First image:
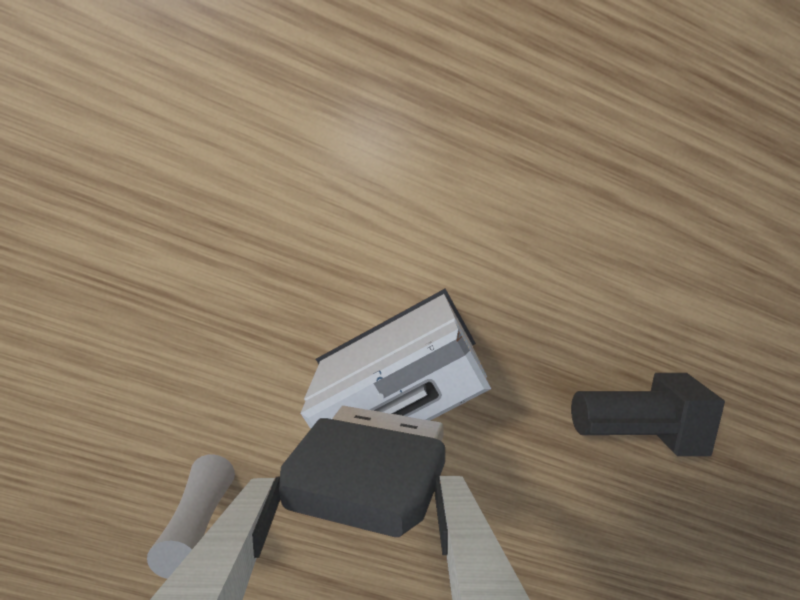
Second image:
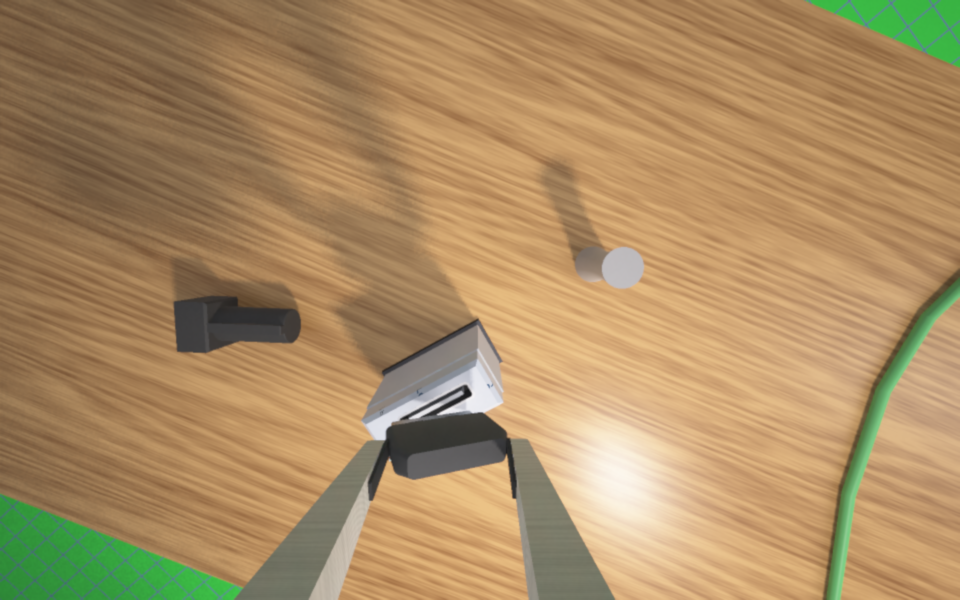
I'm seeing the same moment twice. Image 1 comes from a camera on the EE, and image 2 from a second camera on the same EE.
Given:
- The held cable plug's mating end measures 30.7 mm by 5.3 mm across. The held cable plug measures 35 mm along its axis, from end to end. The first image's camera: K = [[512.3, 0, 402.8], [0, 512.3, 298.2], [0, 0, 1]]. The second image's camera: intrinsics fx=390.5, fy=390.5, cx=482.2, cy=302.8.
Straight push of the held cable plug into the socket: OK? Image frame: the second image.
Not yet. Swing the held cable plug's tail end 17 degrees to the left and 15 degrees further from the camera, pivoting on its leading end. Turn it 29 degrees anticlockwise, as seen from its tail end. Shift the held cable plug 0.0016 m nearer to the camera. Then slide it straight in.

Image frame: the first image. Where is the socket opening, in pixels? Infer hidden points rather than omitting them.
(389, 412)

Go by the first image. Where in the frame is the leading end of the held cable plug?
(391, 420)

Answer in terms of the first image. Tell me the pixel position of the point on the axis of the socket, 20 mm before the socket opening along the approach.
(389, 445)

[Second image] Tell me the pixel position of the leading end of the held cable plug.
(432, 422)

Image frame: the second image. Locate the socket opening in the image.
(435, 407)

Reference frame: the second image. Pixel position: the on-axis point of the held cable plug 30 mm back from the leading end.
(454, 452)

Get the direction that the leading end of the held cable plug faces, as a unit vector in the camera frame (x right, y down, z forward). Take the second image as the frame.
[-0.35, -0.02, 0.94]

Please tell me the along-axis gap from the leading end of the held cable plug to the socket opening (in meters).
0.0091 m

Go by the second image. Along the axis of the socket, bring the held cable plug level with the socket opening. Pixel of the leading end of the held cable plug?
(434, 410)

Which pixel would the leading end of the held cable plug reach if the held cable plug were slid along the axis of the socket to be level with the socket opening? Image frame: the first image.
(391, 407)

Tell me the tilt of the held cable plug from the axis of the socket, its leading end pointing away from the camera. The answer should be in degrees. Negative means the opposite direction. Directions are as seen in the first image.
-12

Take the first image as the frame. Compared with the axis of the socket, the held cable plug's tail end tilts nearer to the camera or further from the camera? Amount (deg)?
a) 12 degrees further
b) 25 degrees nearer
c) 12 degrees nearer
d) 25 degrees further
a

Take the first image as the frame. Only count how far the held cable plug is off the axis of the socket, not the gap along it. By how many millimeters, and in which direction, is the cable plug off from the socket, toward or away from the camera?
1.6 mm toward the camera

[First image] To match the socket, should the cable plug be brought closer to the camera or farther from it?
Farther
